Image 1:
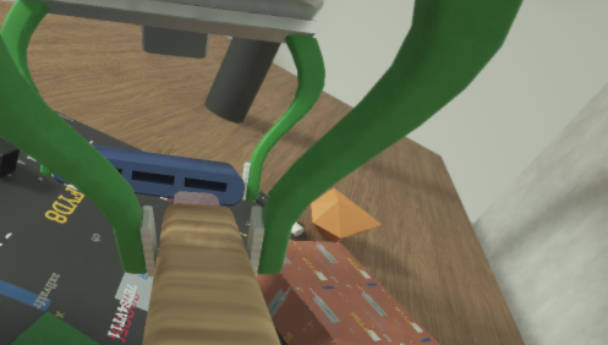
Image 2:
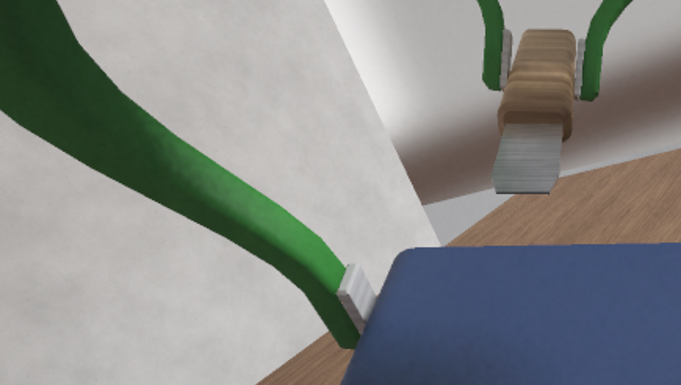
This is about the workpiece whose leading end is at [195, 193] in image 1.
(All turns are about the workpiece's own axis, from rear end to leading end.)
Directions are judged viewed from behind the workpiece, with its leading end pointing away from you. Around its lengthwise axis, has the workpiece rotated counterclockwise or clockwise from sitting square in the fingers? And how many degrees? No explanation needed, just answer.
clockwise, 4.6°

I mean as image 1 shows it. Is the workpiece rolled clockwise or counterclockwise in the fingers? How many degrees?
clockwise, 4.6°

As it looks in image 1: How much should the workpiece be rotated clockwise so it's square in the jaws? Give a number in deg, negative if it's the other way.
-4.6

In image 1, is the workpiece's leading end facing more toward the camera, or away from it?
away

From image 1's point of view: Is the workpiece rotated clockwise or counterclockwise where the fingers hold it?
clockwise
